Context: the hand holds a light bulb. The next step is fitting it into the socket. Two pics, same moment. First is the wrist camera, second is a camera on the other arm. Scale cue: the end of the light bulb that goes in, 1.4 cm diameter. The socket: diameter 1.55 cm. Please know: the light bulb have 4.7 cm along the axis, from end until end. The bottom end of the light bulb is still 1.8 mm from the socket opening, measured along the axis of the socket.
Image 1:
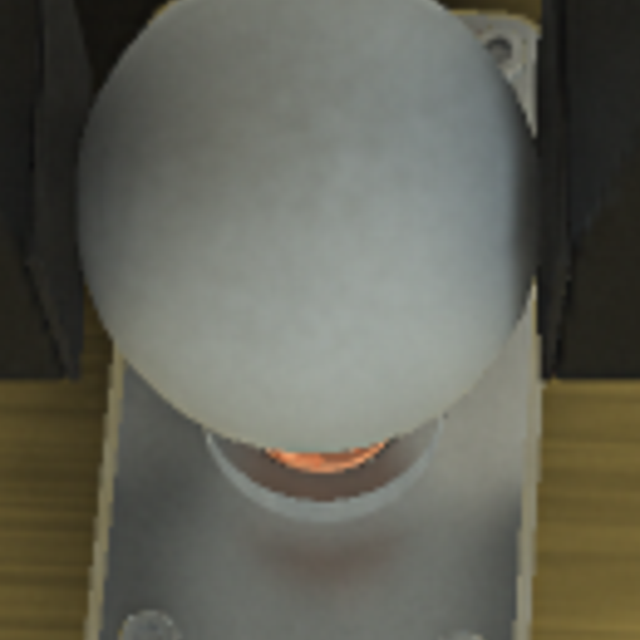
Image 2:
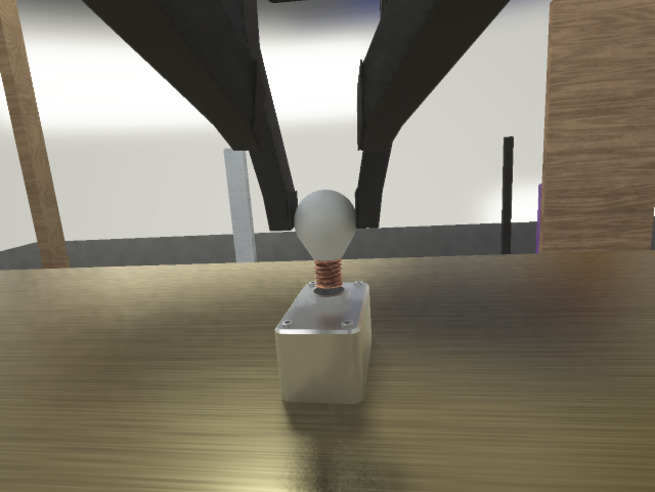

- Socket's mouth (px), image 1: (322, 384)

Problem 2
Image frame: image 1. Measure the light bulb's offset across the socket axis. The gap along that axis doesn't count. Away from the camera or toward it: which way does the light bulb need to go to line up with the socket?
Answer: away

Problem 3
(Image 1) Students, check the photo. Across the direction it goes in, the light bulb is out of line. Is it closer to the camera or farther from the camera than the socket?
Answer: Closer

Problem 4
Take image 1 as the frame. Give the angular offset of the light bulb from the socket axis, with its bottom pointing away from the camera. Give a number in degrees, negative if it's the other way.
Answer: 3

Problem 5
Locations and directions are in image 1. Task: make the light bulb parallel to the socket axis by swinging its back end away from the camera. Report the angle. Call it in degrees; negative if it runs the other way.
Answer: 3
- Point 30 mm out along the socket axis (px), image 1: (314, 195)
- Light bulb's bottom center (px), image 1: (321, 393)
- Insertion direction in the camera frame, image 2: [0.07, 0.98, 0.21]
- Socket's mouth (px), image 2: (329, 290)
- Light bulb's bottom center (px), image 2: (329, 285)
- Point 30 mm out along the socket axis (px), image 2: (325, 230)
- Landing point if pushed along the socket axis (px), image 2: (329, 289)
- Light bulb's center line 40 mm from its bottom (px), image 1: (306, 156)
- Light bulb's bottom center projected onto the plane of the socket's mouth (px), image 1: (322, 403)
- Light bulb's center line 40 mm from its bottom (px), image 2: (324, 204)
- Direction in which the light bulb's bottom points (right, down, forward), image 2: [0.05, 0.99, 0.15]

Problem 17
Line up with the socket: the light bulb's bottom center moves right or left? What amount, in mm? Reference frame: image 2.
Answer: Left, 0.2 mm

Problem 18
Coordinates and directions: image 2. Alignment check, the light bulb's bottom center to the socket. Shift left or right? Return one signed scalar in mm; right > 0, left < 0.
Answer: -0.2
